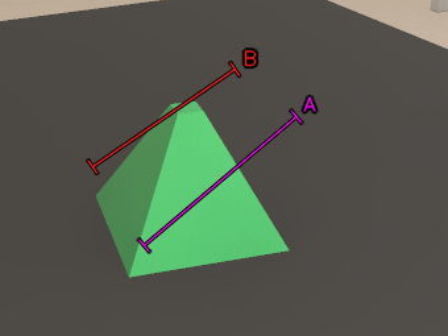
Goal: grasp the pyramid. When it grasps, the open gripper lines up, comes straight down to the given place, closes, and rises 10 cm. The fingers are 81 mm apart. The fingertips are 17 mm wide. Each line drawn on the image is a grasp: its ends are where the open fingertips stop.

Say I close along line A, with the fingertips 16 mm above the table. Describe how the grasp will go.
It slips out of the fingers as they lift.
